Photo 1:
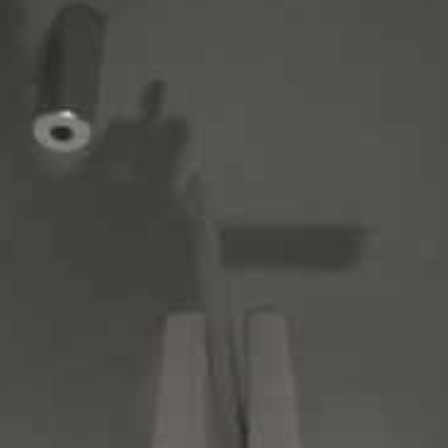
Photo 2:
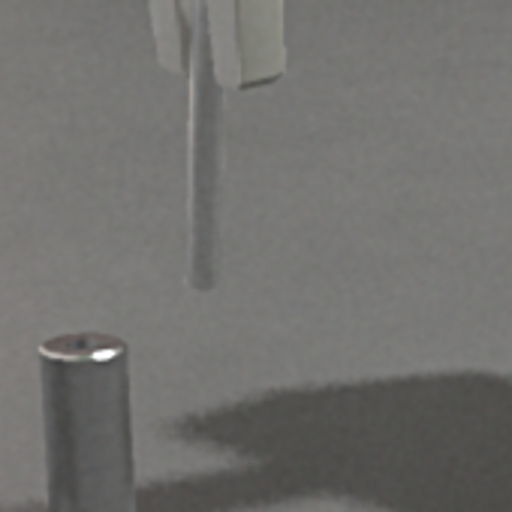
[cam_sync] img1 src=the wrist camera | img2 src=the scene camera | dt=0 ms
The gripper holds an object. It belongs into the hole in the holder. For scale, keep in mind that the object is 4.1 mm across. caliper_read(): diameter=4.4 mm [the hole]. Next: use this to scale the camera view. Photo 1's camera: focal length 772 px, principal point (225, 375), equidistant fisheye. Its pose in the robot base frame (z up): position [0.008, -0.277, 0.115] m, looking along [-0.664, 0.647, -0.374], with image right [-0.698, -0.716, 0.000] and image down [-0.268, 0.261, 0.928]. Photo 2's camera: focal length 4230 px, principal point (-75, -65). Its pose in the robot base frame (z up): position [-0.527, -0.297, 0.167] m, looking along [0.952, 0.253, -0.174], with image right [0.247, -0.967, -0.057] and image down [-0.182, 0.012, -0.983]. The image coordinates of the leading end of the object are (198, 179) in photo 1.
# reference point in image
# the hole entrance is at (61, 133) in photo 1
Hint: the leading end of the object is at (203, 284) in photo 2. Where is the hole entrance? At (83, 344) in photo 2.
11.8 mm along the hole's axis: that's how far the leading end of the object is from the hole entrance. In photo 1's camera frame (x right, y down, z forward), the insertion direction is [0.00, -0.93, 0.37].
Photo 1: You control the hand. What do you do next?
Tilt the object's back end 7° to the left, pivoting on its tip. Shift the object 23.3 mm to the left and 5.4 mm further from the camera. Then slide it straight in.
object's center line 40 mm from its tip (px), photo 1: (229, 416)
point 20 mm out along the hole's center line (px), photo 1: (48, 229)
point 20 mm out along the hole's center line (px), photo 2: (74, 182)
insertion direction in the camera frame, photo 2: [0.06, 0.98, 0.17]
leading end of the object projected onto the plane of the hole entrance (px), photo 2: (208, 382)
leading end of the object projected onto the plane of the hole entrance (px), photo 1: (199, 124)
